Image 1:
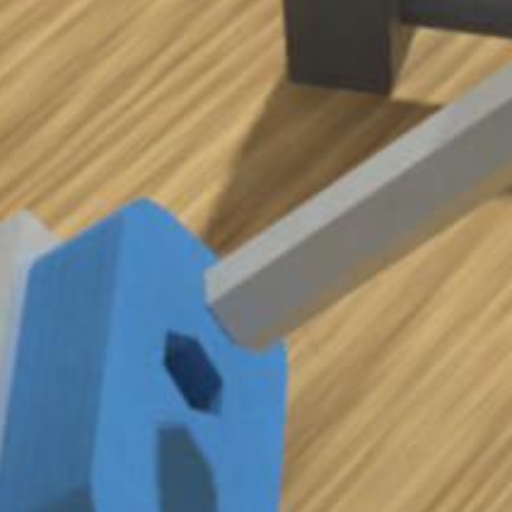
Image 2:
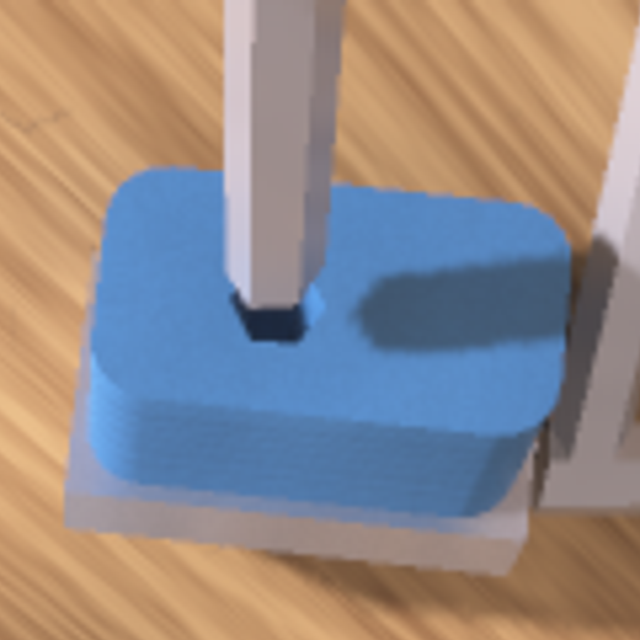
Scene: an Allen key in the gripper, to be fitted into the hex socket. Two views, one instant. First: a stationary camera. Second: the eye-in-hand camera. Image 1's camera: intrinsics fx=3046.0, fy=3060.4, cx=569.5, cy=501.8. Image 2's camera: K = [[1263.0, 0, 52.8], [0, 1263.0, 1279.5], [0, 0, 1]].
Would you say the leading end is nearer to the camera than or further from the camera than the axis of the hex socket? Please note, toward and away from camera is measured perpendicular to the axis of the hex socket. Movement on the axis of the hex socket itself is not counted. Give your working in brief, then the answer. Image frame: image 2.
Image 2: leading end at (275, 272), hex socket at (277, 302)
Image 1: leading end at (228, 315), hex socket at (193, 373)
Let g be the gap along the axis, d the offset away from image 2's camera, and s the offset to the right in image 2
s ≈ -0.8 mm
In image 2 it looks 2.3 mm out along the axis: 0.67 g + 0.74 d = 2.3
In image 1 it looks -3.3 mm across the axis (down is positive): 0.87 d + 0.49 s = -3.3
Solving: g = 7.1 mm, d = -3.3 mm
Final answer: Nearer

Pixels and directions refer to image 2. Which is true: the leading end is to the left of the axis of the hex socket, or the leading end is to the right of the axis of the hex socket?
Left

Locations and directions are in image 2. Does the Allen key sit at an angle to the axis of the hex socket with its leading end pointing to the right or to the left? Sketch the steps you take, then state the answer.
Leading end at (275, 272)
20 mm back along its center line: (282, 64)
If it were straight, that would be at (316, 67)
The difference has a component of 33.8 px to the left
At about 11.88 px/mm, that's 33.8 / 11.88 = 2.8 mm
Its tail end leans asin(2.8 / 20) = 8° that way, so its leading end points to the right
Final answer: Right
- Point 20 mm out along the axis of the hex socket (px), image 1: (351, 284)
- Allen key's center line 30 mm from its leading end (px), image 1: (471, 151)
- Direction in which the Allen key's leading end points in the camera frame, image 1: [-0.81, 0.51, 0.30]
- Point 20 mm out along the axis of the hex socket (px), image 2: (316, 116)
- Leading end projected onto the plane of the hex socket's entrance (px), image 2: (263, 330)
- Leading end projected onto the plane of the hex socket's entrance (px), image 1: (173, 346)

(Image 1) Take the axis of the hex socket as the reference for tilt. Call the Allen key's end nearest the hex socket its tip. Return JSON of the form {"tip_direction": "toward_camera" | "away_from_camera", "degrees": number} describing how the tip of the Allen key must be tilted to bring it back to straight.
{"tip_direction": "away_from_camera", "degrees": 7}

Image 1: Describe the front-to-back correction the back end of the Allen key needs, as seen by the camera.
Leaning toward the camera
